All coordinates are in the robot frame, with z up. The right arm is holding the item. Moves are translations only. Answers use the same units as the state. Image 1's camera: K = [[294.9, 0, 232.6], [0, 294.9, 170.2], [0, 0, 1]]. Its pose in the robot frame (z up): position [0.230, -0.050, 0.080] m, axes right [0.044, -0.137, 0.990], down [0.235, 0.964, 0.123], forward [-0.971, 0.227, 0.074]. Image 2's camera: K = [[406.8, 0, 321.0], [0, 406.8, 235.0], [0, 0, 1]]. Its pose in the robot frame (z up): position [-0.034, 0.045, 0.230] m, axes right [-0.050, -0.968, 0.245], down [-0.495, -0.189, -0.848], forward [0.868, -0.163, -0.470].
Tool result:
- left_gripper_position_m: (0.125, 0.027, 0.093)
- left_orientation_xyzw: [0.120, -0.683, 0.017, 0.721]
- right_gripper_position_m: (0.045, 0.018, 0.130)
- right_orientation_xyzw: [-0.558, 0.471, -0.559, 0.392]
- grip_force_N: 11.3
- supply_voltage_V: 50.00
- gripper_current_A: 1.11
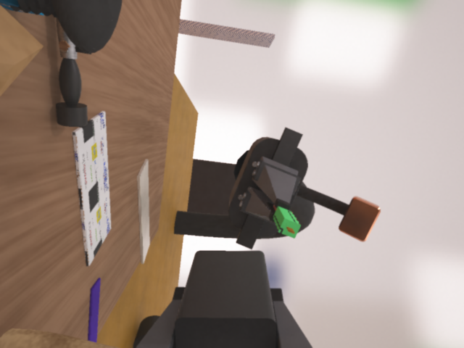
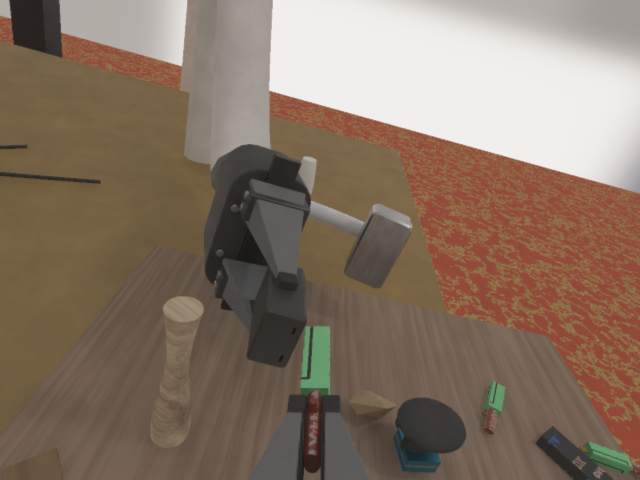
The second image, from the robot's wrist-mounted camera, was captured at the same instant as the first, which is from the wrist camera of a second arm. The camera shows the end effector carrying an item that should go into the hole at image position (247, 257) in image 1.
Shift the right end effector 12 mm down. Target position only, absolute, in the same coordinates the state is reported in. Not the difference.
(0.045, 0.018, 0.118)
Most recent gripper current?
1.11 A
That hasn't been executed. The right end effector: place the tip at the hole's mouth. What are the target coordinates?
(0.071, 0.022, 0.103)
